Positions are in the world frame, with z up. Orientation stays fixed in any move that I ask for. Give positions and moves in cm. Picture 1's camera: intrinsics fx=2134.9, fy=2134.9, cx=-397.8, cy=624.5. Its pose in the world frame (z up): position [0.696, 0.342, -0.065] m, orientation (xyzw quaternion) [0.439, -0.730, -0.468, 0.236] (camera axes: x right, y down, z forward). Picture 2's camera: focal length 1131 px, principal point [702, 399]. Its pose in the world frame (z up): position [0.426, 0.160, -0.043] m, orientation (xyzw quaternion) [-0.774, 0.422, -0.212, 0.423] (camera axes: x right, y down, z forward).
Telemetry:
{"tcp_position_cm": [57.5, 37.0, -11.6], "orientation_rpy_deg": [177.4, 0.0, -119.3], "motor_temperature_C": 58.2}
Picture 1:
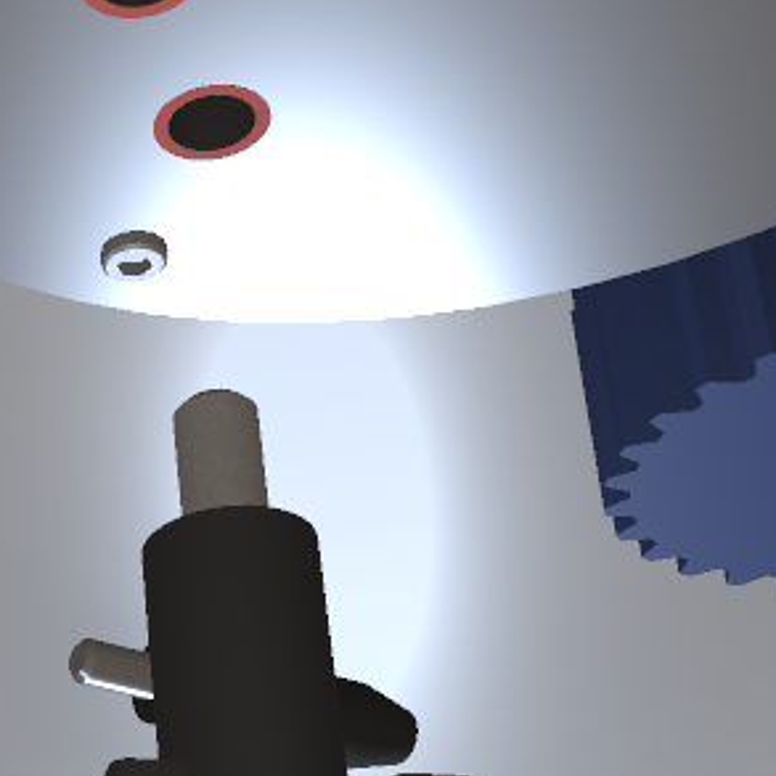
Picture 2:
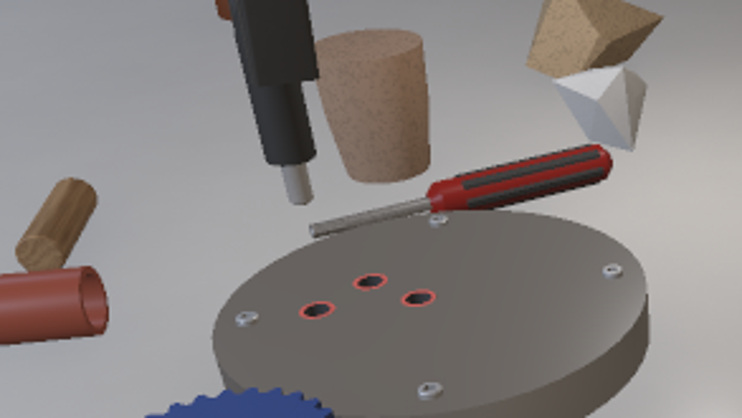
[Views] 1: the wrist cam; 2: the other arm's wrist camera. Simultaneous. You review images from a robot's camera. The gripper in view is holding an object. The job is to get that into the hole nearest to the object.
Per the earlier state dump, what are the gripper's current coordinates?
[57.5, 37.0, -11.6]
